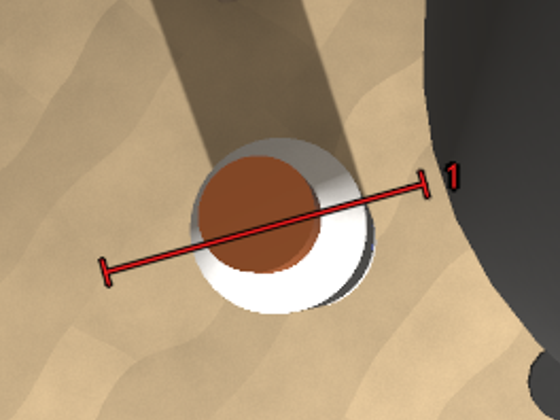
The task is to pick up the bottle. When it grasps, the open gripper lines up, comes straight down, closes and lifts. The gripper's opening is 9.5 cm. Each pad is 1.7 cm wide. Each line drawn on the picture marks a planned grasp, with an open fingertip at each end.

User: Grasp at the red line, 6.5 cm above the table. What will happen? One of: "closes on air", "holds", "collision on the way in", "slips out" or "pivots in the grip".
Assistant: holds
